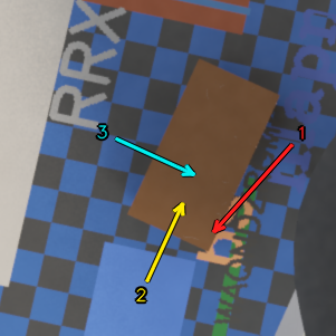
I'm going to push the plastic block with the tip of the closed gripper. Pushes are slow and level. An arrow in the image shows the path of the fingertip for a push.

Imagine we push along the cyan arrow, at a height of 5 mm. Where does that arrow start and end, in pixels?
From (116, 139) to (193, 174)

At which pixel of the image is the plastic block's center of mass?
(206, 153)

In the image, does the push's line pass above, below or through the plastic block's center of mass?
Below it

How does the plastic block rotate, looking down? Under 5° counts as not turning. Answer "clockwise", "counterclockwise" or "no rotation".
counterclockwise
